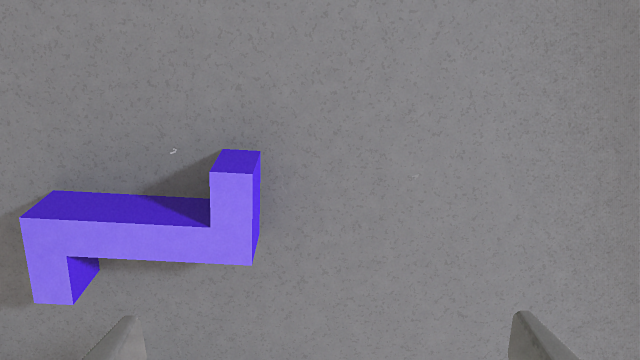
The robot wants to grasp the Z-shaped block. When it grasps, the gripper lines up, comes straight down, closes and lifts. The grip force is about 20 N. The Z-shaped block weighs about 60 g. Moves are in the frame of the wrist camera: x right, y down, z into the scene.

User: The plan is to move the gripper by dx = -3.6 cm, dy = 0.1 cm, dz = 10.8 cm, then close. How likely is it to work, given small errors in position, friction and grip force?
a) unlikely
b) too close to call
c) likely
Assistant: a

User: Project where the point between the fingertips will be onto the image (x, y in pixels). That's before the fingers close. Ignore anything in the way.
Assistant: (244, 266)

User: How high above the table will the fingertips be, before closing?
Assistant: 0.8 cm
